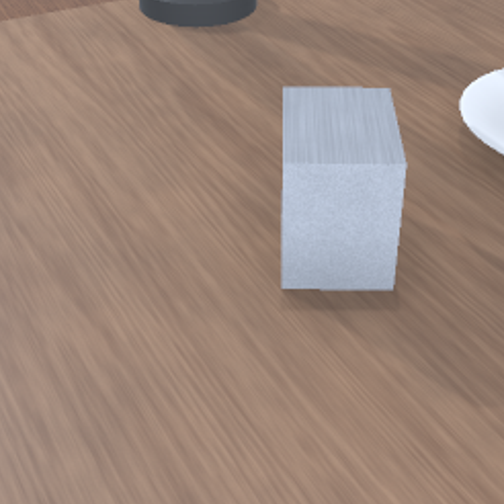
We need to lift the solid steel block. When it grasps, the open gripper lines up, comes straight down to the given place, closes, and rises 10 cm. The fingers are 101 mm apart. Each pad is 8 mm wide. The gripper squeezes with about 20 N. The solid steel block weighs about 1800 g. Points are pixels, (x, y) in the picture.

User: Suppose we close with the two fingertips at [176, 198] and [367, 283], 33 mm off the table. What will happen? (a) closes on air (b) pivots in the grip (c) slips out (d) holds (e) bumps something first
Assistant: a
